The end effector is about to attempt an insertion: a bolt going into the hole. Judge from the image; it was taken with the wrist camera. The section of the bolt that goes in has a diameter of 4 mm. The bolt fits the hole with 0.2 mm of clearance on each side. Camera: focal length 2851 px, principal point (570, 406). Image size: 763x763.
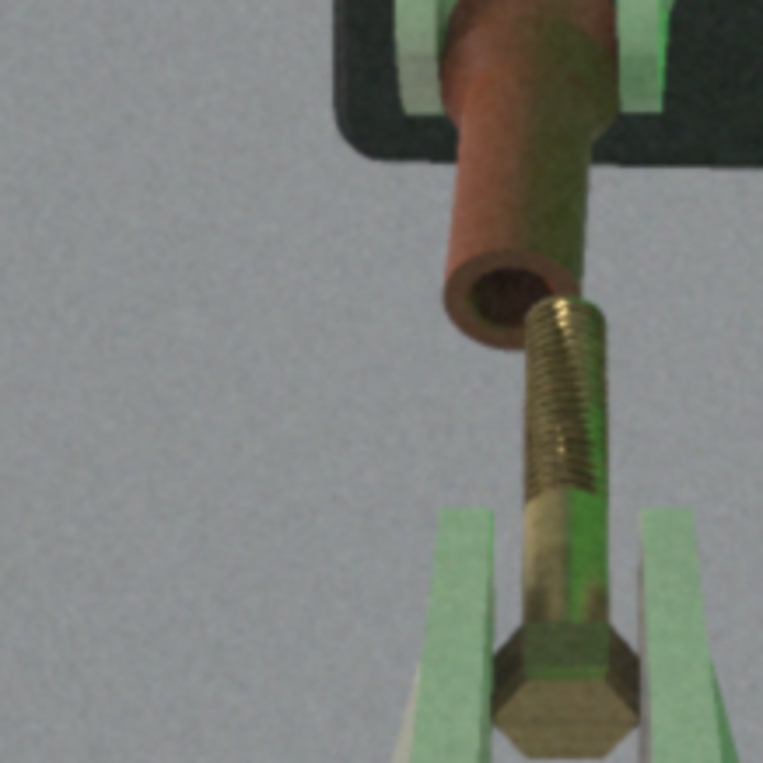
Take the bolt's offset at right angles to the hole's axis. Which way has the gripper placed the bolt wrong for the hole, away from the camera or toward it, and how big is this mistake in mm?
Toward the camera, 7 mm.
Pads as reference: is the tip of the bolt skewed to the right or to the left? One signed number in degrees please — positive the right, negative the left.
0.0
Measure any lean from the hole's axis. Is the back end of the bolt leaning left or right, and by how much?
Right, 2.6°
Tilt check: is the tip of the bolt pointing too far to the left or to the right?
left
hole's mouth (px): (512, 301)
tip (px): (566, 322)
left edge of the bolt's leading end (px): (524, 321)
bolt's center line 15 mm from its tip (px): (565, 560)
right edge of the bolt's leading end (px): (607, 324)
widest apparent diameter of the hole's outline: 83 px
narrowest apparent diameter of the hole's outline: 61 px
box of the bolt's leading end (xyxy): [525, 293, 607, 351]
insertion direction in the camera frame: [0.04, -0.71, 0.71]
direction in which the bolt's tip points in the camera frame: [0.00, -0.72, 0.69]
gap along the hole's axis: 9 mm
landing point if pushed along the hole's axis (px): (574, 199)
